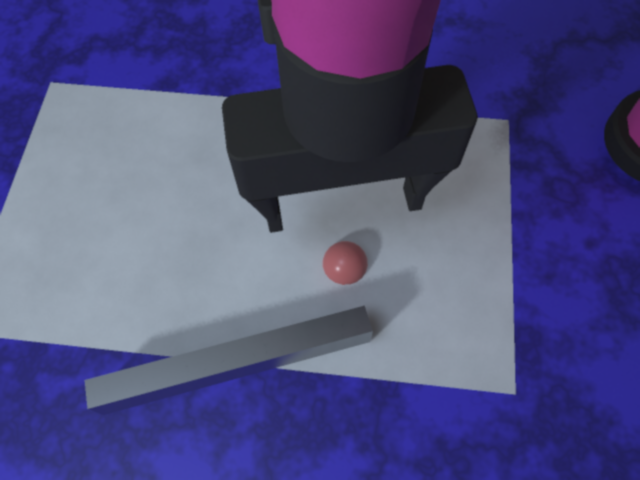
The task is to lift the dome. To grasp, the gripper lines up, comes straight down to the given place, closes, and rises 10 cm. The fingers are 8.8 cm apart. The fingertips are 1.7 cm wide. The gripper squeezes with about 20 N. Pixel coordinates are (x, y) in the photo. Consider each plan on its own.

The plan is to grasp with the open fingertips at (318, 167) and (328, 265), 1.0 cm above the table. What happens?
A finger hits the dome on the way in.

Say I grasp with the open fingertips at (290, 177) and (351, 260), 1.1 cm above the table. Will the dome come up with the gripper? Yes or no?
No
